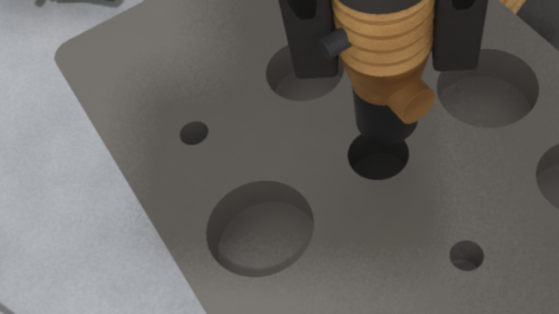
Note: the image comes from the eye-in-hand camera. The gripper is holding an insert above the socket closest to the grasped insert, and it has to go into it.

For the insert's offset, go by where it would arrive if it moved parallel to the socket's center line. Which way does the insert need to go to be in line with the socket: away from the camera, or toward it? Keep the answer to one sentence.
It needs to go toward the camera.
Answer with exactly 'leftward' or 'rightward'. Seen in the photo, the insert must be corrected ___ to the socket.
leftward
